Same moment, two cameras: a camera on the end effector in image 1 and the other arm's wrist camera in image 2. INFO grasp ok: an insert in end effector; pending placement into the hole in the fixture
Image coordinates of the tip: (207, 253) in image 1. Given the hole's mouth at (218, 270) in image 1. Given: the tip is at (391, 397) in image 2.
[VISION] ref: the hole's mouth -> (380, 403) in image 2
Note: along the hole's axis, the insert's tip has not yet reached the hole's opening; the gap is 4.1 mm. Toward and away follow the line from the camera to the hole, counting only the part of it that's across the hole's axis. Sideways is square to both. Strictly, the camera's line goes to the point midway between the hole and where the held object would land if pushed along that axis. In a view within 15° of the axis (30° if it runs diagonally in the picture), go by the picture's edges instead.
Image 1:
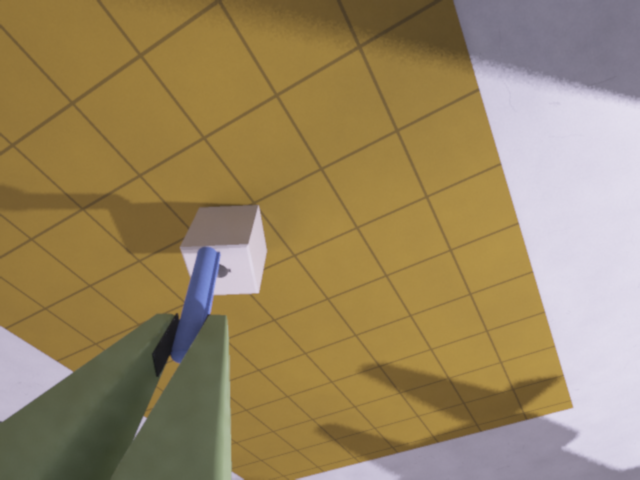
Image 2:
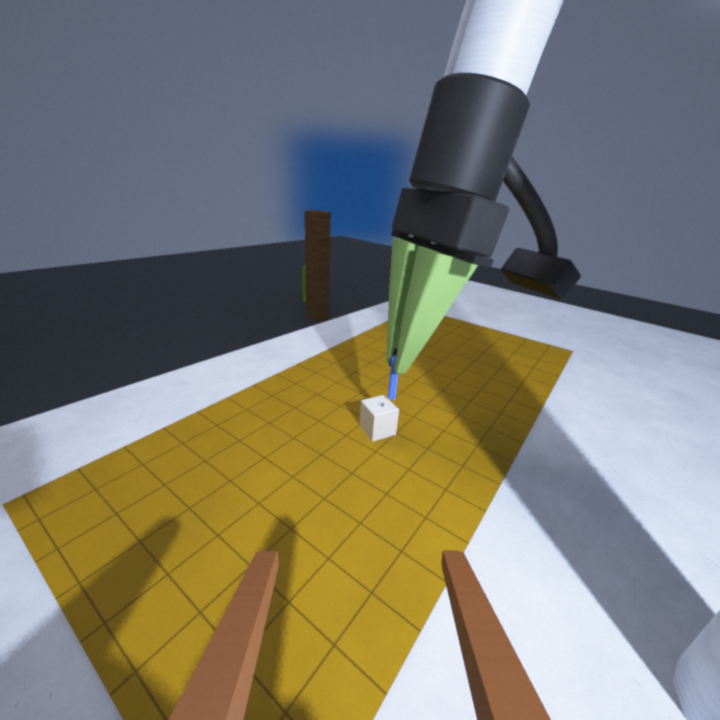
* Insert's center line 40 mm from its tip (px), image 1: (187, 342)
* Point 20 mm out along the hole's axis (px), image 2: (382, 385)
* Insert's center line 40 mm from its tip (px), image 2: (395, 362)
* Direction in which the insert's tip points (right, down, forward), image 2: [-0.03, 0.84, 0.54]
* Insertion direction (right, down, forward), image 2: [-0.05, 0.89, 0.46]
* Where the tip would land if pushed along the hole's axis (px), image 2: (391, 400)
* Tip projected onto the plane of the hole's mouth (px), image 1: (210, 246)

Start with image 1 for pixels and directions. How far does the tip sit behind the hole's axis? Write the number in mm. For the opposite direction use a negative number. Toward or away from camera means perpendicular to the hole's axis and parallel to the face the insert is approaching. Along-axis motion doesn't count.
-10.9

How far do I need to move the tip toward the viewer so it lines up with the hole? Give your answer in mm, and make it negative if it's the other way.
-10.9

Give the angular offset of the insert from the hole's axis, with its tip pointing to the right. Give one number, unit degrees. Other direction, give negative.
-5

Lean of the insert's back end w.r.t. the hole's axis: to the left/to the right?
Right

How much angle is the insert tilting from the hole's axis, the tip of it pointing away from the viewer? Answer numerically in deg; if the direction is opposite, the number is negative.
-1

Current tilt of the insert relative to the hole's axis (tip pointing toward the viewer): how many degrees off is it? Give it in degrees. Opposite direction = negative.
1

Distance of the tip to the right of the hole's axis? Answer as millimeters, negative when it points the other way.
-6.2

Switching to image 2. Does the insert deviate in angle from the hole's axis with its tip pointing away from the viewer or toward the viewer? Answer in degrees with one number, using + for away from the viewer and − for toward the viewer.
6

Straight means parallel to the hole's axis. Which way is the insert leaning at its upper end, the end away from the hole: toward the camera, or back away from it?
Toward the camera
